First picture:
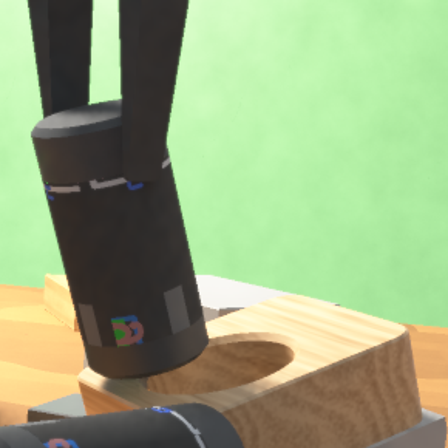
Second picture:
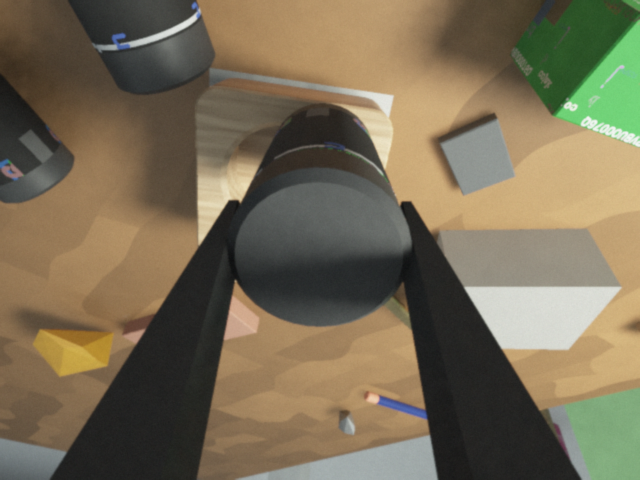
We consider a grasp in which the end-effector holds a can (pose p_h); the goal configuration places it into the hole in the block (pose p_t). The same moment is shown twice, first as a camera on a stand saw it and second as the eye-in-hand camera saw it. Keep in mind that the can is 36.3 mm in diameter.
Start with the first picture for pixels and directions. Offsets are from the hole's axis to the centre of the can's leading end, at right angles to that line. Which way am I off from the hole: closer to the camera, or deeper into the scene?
Deeper into the scene.
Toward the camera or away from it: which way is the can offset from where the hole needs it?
Away
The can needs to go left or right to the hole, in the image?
Right
